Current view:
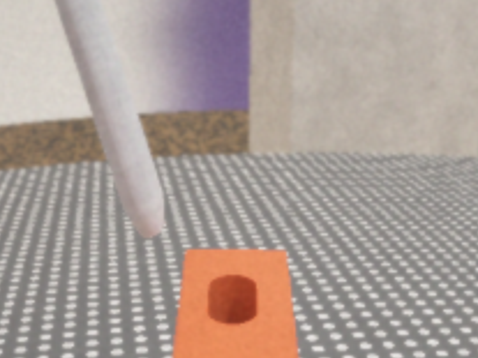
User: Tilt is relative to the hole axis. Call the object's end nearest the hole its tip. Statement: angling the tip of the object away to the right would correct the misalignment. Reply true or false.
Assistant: false

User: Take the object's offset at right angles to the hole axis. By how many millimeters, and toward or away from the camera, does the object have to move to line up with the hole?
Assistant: 5.9 mm toward the camera.

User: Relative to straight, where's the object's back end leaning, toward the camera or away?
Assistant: It's leaning away from the camera.

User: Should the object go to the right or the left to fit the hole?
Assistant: It should go to the right.

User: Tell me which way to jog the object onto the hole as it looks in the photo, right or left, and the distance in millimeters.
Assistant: Right, 10.4 millimeters

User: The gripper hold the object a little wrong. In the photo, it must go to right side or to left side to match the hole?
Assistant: Right side
